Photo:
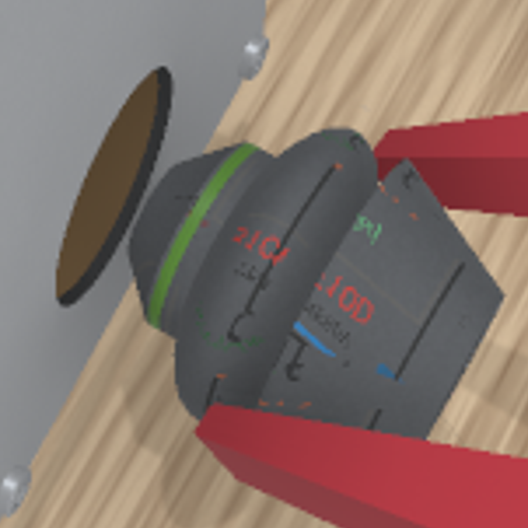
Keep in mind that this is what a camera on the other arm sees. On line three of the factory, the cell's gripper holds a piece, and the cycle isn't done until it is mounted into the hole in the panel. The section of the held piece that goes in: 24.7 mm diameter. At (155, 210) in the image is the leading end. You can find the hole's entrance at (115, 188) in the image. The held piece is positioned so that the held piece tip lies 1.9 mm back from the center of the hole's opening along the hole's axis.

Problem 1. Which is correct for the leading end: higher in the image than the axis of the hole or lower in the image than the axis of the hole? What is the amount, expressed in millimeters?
0.5 mm lower
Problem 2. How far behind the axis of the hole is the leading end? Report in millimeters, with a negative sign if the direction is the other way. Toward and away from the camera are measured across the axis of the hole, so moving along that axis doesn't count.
15.5
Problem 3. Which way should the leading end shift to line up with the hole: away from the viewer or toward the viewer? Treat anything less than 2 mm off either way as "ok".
Toward
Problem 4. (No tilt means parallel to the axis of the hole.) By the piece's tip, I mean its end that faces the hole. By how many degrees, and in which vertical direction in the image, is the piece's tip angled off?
5° up
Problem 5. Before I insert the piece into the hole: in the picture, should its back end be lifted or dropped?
Lifted
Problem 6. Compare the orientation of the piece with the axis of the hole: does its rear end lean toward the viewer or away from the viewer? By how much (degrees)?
1 degree toward
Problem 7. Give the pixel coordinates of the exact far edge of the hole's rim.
(140, 199)
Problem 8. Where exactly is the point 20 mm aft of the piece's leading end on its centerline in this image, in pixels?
(301, 289)
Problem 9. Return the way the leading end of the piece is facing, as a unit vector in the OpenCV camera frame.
[-0.85, -0.48, 0.24]
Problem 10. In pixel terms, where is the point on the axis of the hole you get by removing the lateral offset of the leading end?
(131, 194)
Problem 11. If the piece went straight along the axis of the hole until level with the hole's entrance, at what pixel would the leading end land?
(141, 203)
